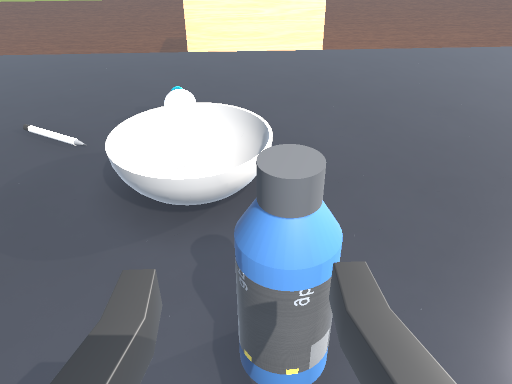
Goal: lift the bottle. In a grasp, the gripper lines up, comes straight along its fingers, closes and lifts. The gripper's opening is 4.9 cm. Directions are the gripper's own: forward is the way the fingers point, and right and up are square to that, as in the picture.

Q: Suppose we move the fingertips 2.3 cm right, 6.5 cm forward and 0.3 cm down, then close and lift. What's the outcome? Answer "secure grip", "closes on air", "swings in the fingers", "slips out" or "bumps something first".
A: secure grip
